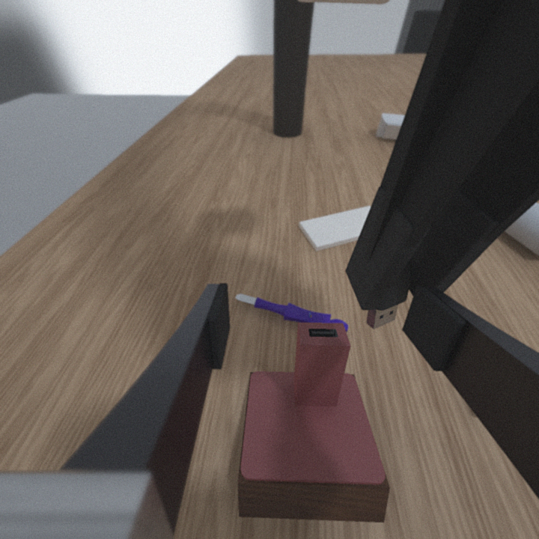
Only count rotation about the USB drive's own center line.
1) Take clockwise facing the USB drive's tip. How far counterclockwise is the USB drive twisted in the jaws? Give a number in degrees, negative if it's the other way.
-17
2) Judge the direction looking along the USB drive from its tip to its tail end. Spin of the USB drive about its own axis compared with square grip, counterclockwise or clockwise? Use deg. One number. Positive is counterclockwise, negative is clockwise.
-17
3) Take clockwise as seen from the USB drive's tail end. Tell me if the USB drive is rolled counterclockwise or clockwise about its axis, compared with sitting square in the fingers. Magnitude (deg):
17° counterclockwise
